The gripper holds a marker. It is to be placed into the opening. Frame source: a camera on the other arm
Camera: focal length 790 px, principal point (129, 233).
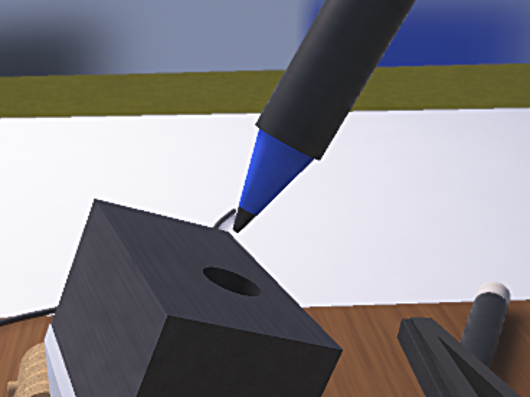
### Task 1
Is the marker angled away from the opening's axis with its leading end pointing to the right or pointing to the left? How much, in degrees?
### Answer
8.1° left
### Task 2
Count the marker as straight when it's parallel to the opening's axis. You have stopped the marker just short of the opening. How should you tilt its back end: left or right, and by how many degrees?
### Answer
Left, 8.1°
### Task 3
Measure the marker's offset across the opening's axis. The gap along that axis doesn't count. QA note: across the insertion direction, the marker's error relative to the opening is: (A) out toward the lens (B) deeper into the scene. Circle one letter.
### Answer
A
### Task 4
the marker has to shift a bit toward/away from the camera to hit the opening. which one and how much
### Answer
away, 28.9 mm
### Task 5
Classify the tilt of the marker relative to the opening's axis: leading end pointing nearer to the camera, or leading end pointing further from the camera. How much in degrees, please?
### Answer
3.5° nearer
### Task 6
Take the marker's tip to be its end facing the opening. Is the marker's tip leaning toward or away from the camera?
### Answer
It's leaning toward the camera.
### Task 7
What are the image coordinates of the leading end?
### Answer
(235, 231)
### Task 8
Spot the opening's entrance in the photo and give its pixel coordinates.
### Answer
(232, 281)
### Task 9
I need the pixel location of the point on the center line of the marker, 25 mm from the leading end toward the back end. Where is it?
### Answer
(294, 130)
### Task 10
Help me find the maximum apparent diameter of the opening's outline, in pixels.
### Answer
62
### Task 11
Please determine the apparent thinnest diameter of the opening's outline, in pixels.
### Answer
19
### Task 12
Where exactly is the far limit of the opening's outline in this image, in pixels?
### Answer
(235, 273)
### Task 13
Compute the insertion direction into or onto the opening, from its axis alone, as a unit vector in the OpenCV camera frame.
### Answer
[-0.32, 0.90, 0.29]
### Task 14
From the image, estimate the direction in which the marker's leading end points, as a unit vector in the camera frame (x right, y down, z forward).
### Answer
[-0.46, 0.85, 0.25]
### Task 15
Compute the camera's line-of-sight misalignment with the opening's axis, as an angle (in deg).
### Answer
72.5
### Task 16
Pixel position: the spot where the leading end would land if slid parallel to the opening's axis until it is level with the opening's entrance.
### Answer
(203, 311)
